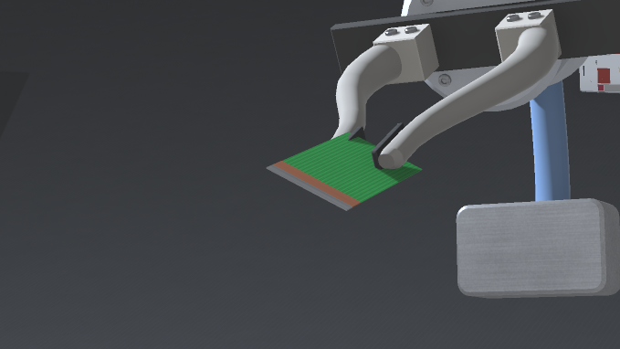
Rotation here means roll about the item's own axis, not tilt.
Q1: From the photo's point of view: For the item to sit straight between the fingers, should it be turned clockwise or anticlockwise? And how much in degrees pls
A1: 31 degrees anticlockwise
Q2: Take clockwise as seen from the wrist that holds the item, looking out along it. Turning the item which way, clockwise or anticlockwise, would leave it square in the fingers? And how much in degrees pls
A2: 31 degrees clockwise
